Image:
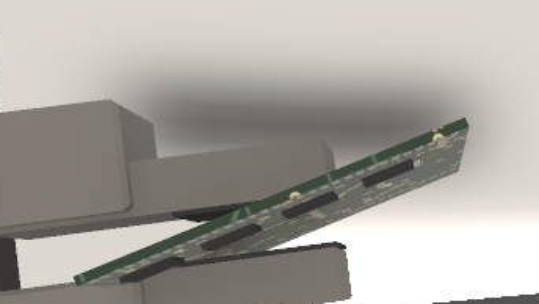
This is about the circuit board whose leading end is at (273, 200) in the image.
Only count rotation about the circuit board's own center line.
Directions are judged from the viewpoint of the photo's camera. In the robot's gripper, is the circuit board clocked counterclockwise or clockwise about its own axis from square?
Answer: Counterclockwise

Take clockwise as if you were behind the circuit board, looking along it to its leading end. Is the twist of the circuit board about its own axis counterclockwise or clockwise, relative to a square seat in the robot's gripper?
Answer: Clockwise

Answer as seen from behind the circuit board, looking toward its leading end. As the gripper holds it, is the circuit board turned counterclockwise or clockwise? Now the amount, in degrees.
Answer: 15° clockwise
